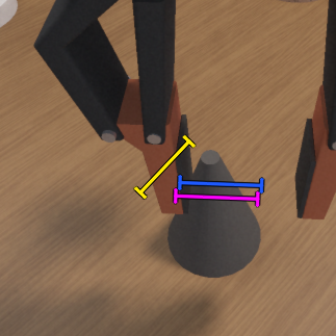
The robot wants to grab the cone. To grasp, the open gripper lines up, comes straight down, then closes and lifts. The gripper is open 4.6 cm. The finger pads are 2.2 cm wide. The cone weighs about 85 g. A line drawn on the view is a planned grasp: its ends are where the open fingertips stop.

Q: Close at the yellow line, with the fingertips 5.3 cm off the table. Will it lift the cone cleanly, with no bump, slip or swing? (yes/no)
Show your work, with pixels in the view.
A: Open fingertips: (140, 192) and (189, 141)
Way in: clear.
Between the pads: nothing. They close 0.7 cm to the side of it.
Answer: no
